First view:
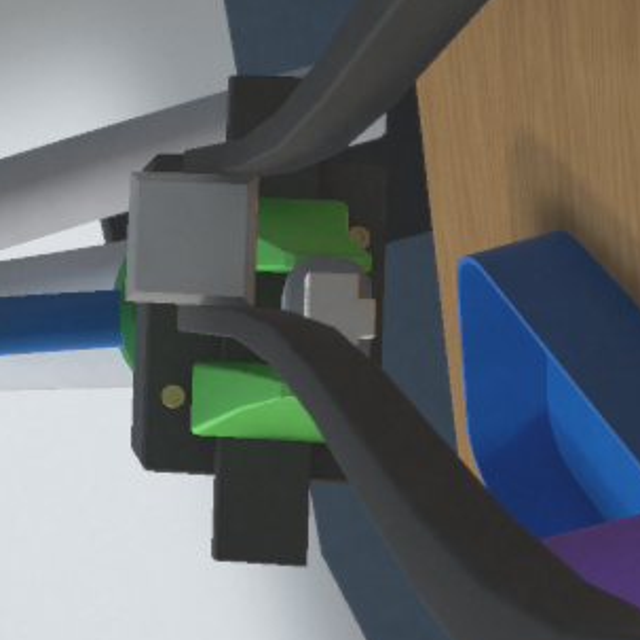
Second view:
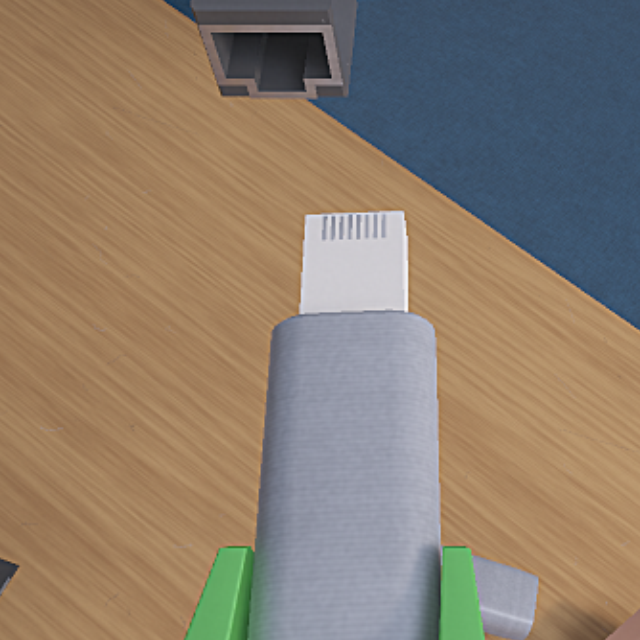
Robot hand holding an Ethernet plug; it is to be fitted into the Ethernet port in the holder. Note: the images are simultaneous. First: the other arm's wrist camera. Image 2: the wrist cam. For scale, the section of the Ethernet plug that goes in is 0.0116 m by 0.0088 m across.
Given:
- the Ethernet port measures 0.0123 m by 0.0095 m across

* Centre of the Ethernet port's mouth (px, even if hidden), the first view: (199, 244)
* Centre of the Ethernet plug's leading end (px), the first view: (332, 315)
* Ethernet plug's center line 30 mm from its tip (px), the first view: (323, 322)
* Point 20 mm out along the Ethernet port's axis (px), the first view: (205, 249)
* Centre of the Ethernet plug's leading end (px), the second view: (357, 227)
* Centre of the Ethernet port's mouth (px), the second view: (272, 56)
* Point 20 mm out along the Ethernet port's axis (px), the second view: (250, 199)
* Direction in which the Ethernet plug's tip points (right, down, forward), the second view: [-0.05, -0.85, 0.53]
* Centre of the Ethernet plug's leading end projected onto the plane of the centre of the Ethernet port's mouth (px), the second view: (364, 152)
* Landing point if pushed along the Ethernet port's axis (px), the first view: (336, 317)

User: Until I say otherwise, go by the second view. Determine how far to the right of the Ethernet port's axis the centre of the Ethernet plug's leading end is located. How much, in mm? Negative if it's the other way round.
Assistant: 12.1

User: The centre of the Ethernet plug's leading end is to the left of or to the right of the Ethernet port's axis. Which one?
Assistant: Right

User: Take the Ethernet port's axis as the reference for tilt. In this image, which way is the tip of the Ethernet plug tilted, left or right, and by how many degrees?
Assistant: Left, 3 degrees

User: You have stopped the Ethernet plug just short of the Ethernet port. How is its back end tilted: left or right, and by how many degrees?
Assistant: Right, 3°

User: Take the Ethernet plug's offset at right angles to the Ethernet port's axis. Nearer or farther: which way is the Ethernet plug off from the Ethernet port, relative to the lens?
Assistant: Farther

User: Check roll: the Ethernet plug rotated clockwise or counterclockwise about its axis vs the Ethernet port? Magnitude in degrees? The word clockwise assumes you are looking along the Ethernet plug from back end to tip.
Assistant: 0 deg

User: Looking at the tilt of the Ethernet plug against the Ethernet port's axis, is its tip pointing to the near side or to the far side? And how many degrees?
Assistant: Far side, 1 deg
